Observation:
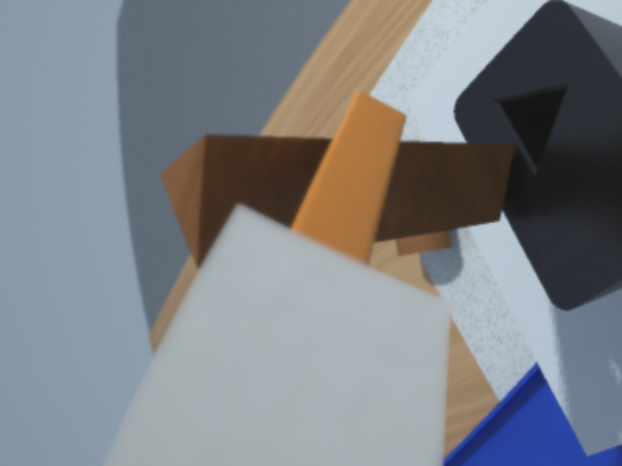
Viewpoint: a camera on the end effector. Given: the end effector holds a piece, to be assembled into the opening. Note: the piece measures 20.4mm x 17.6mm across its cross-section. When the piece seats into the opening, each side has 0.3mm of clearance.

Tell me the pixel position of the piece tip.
(488, 177)
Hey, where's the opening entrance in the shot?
(530, 119)
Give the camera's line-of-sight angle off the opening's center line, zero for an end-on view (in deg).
37°
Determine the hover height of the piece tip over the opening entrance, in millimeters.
3 mm
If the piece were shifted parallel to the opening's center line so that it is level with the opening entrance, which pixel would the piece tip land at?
(496, 177)
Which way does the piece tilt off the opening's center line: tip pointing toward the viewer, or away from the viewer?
Away
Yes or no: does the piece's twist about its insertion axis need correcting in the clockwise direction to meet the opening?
Yes
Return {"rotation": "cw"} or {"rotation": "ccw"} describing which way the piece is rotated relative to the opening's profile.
{"rotation": "ccw"}
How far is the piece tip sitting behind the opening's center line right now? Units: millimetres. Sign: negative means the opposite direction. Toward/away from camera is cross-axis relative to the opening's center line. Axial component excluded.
11
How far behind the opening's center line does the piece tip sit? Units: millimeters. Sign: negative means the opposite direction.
11
